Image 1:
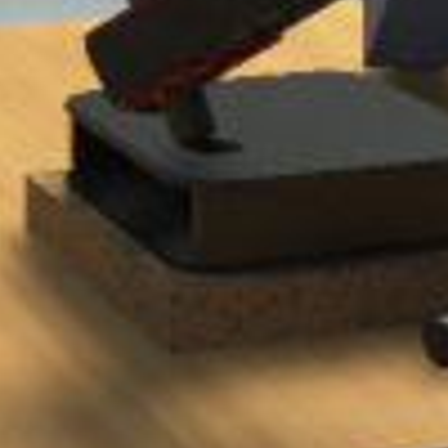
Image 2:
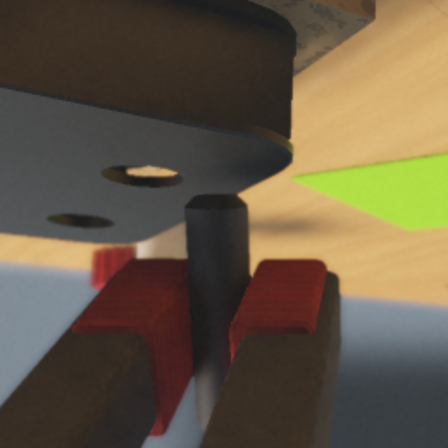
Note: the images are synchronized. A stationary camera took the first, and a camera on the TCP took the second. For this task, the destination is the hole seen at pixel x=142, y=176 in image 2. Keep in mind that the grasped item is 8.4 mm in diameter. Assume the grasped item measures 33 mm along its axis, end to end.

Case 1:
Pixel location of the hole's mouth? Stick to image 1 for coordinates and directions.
(214, 146)

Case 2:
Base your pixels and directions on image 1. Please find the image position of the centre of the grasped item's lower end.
(197, 142)

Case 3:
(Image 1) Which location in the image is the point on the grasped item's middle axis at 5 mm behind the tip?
(188, 116)

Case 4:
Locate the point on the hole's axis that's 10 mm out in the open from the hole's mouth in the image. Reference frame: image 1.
(213, 94)

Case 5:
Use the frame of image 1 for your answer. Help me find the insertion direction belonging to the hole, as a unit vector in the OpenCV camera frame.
[0.01, 1.00, 0.09]

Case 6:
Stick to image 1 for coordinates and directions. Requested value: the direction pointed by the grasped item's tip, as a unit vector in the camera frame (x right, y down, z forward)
[0.31, 0.94, -0.13]

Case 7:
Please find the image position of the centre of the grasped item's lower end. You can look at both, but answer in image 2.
(215, 195)

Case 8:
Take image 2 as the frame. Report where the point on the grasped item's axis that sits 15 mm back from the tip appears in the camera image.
(221, 305)

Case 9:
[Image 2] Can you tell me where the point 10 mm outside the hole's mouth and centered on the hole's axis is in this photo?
(138, 247)

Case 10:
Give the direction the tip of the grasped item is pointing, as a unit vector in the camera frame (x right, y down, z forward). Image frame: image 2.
[-0.01, -0.98, -0.19]

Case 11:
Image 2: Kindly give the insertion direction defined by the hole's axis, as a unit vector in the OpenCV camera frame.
[0.00, -0.98, 0.18]

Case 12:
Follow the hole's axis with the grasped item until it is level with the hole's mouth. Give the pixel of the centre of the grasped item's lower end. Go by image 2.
(217, 169)

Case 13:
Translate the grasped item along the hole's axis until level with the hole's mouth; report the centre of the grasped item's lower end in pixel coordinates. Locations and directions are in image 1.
(197, 162)

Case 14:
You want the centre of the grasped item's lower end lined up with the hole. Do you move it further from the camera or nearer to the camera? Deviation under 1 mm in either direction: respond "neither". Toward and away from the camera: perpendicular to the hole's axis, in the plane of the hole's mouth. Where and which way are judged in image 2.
further

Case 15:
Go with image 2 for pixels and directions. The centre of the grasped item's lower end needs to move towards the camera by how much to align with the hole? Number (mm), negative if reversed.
-6.6

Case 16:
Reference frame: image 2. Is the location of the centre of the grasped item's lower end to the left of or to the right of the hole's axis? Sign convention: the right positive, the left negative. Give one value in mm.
9.7

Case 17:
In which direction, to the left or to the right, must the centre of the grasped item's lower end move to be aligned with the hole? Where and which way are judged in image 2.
left

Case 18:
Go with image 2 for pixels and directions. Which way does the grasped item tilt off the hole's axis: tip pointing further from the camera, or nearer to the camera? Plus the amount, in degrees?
nearer, 21 degrees

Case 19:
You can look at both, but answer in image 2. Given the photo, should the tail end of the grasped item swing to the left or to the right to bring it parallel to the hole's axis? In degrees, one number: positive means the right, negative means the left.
-6

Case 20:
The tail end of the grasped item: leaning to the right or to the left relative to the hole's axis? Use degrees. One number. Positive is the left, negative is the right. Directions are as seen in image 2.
-6

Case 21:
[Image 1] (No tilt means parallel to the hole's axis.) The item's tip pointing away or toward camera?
toward

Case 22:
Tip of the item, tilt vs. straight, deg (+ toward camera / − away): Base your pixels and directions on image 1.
12°
